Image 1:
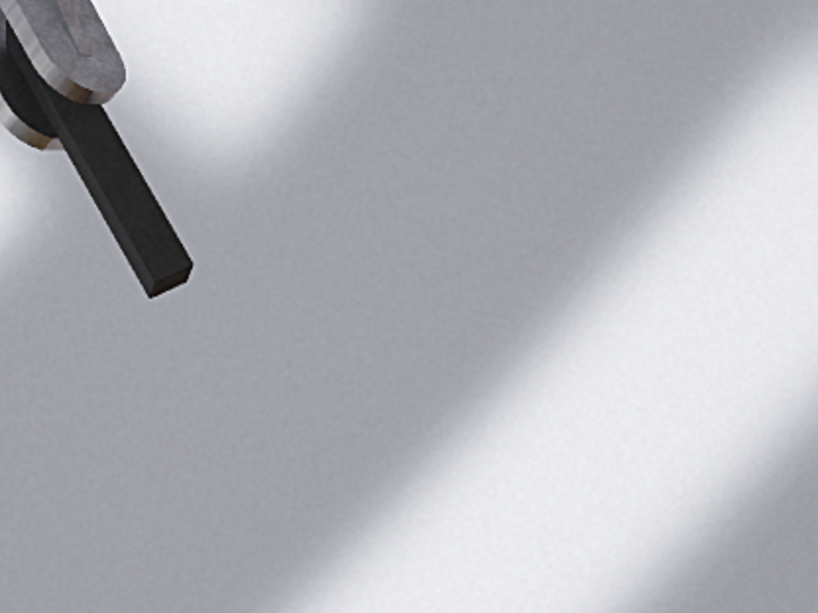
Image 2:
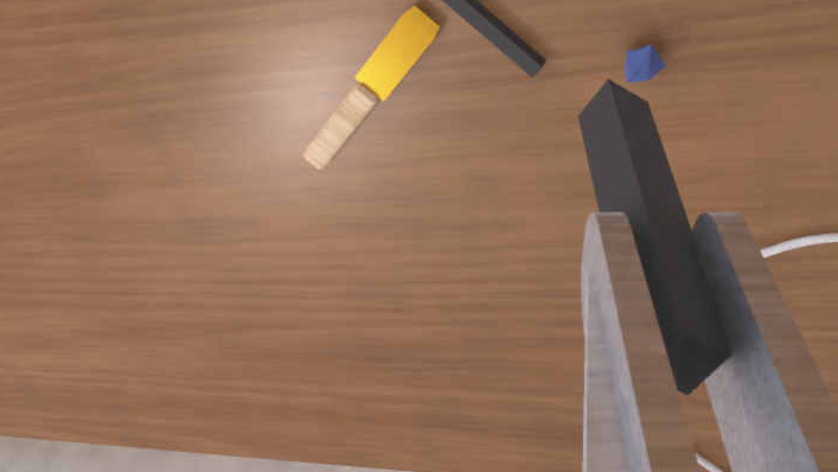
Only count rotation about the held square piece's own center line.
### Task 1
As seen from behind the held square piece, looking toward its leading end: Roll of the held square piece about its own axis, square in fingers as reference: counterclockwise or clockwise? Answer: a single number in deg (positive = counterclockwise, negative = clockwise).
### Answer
-32

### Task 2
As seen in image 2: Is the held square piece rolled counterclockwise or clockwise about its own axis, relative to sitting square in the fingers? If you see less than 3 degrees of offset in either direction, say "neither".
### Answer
clockwise
